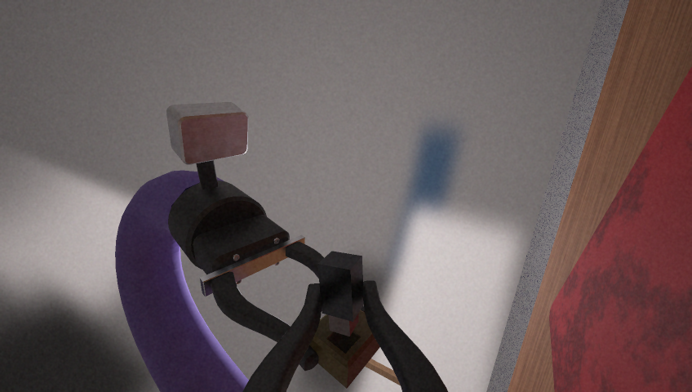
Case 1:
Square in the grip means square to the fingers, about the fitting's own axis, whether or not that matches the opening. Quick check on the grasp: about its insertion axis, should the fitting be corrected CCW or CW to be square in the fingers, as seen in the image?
CCW

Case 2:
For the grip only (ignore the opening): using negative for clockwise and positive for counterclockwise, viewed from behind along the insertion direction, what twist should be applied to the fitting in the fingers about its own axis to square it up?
25.6°

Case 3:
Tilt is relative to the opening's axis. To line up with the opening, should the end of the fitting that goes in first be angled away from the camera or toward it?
away

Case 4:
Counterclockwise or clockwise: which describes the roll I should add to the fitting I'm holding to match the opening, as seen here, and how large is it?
Clockwise, 14.6°.

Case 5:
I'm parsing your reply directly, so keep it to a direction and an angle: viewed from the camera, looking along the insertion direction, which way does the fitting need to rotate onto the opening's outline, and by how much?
clockwise 14.6°

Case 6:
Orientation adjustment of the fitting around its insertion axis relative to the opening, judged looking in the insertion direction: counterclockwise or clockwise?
clockwise

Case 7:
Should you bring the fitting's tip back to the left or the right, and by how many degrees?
The left, 5.6°

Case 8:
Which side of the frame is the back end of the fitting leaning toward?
Left

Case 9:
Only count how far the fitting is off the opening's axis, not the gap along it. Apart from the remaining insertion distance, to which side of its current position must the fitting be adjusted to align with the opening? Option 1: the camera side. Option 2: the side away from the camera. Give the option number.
1

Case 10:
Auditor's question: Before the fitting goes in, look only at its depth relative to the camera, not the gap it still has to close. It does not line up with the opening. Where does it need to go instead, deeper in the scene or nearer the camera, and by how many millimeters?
Nearer the camera, 5 mm

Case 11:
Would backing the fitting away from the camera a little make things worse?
Yes
